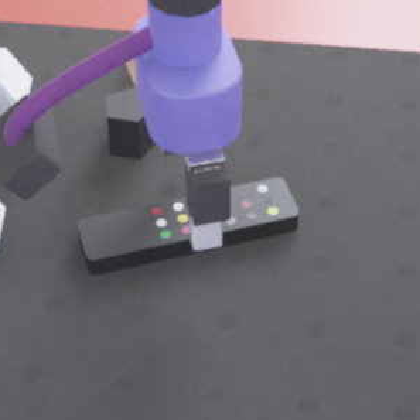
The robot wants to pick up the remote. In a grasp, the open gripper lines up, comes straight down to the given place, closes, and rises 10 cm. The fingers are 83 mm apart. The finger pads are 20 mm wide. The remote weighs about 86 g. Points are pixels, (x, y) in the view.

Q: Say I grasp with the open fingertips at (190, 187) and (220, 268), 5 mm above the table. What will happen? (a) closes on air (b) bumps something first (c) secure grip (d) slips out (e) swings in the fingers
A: c
